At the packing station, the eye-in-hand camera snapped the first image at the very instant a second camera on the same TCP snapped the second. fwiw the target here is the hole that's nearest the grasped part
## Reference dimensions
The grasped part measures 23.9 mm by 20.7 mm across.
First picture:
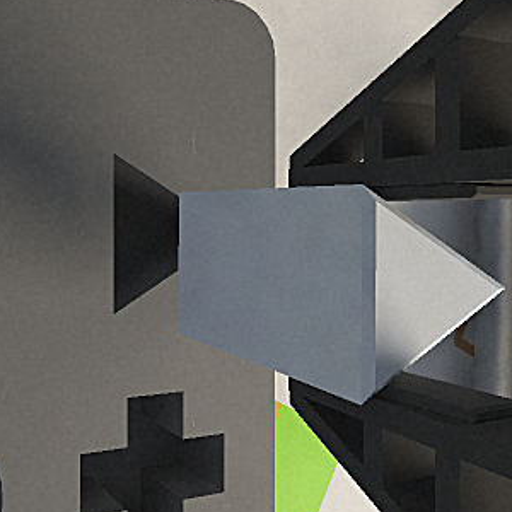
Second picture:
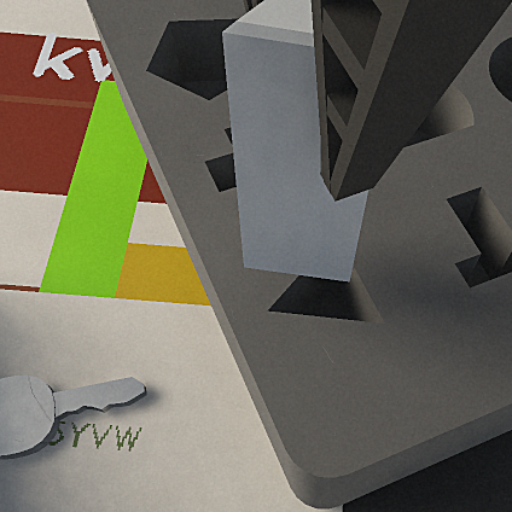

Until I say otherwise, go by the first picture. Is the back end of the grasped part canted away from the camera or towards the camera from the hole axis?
towards

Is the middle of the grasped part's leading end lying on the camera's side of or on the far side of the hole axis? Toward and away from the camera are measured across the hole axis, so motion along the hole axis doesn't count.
far side

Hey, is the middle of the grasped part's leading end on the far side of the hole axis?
yes
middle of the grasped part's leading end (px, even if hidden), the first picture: (212, 261)
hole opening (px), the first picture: (155, 233)
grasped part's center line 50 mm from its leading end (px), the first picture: (411, 292)
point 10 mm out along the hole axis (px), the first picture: (180, 234)
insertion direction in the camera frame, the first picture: [-0.43, 0.00, 0.91]
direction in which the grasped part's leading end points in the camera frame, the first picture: [-0.37, -0.01, 0.93]
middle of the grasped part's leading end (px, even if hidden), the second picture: (300, 253)
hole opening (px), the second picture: (329, 288)
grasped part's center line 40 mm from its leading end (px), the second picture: (310, 84)
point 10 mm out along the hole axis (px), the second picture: (331, 263)
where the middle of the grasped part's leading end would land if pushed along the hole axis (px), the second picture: (300, 281)
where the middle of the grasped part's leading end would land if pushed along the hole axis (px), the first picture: (183, 257)

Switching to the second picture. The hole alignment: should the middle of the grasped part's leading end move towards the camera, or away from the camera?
towards

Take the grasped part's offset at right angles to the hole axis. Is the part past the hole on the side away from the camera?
Yes
